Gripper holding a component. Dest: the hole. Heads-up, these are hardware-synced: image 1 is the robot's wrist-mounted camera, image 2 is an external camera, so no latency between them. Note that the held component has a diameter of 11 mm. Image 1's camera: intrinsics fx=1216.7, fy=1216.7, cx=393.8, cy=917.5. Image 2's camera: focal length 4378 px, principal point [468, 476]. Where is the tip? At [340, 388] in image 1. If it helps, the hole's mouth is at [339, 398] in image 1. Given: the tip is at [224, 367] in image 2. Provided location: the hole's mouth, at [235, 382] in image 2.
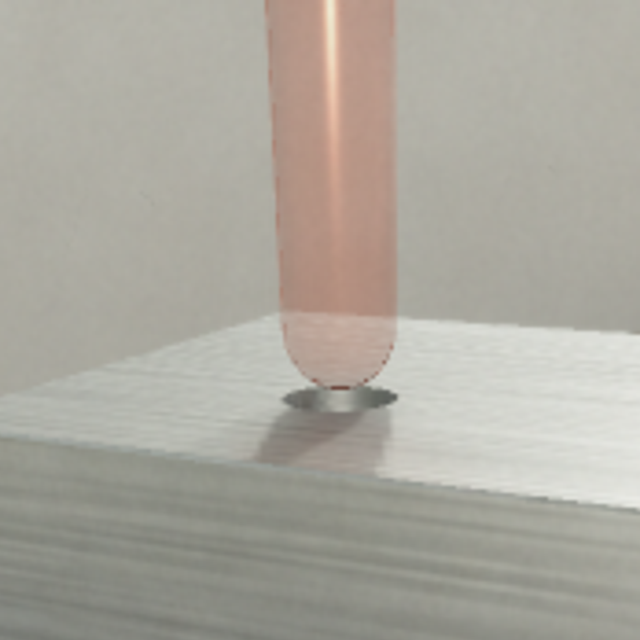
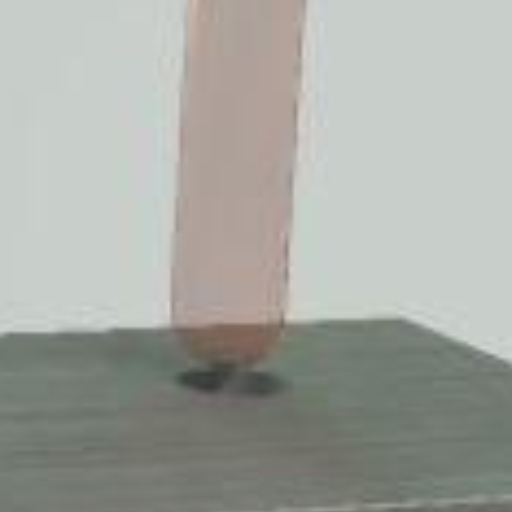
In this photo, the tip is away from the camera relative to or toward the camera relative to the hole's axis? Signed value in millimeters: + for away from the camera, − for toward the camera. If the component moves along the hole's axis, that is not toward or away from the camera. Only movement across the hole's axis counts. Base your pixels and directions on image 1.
-1
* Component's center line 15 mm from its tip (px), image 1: [335, 213]
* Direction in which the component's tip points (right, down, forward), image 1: [0.00, 0.82, 0.57]
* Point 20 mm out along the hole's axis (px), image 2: [249, 175]
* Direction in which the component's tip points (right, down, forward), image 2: [-0.07, 0.97, 0.24]
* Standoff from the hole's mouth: 1 mm
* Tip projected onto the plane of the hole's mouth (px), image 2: [223, 379]
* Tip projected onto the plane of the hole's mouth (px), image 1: [341, 401]
